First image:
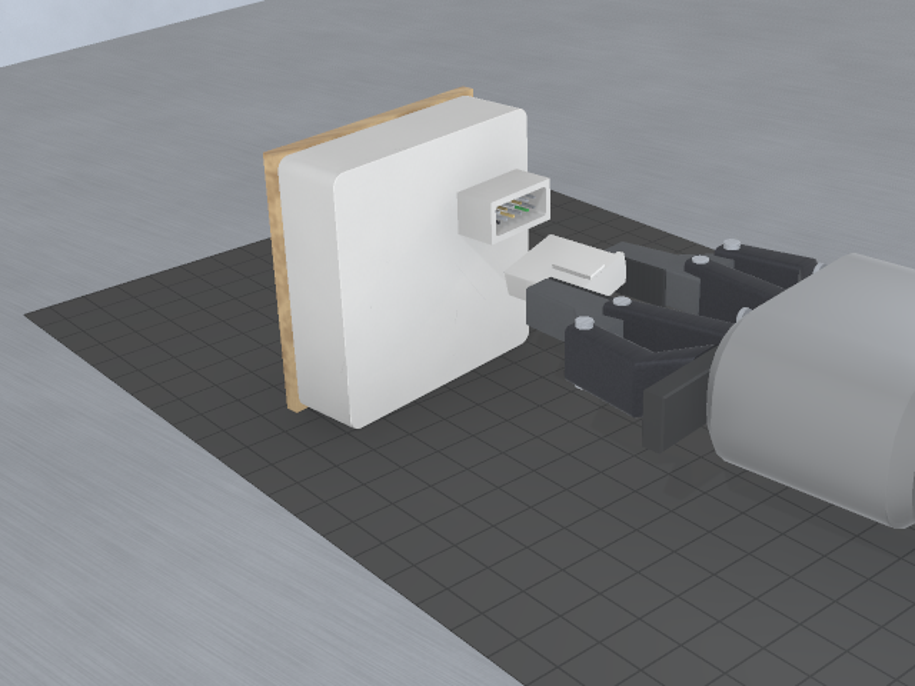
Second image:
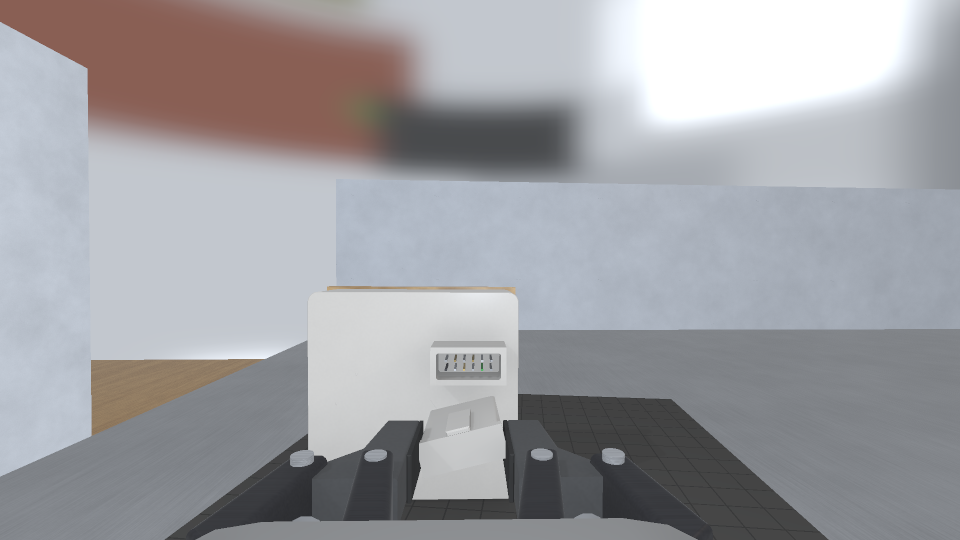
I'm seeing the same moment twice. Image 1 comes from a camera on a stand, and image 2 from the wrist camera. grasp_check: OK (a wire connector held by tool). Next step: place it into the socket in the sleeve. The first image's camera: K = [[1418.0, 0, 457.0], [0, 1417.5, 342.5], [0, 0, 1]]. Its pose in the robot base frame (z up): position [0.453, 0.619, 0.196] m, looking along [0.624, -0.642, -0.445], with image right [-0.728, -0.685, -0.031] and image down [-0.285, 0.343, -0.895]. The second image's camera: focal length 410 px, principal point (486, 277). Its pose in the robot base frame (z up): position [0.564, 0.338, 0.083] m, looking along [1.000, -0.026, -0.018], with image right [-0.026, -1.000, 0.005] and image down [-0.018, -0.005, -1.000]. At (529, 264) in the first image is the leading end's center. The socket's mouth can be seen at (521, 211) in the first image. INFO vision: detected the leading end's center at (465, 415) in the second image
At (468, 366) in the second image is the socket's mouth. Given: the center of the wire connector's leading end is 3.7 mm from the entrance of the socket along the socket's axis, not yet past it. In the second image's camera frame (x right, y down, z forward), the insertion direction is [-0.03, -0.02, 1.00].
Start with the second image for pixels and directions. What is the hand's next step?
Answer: Roll the wire connector 14 deg clockwise, as seen from its tail end. Move the wire connector 14.8 mm nearer to the camera. Then slide it straight in.

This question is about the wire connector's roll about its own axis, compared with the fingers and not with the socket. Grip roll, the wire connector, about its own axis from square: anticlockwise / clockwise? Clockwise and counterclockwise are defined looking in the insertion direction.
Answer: anticlockwise
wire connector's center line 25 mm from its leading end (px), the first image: (599, 287)
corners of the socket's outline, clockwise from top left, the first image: (495, 207), (545, 186), (545, 215), (496, 237)
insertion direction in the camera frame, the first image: [-0.73, -0.29, 0.62]
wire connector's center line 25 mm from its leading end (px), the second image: (462, 450)
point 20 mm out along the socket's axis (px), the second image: (467, 383)
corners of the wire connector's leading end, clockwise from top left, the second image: (429, 410), (494, 394), (500, 420), (435, 436)
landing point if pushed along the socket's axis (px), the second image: (465, 411)
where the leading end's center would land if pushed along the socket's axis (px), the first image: (519, 261)
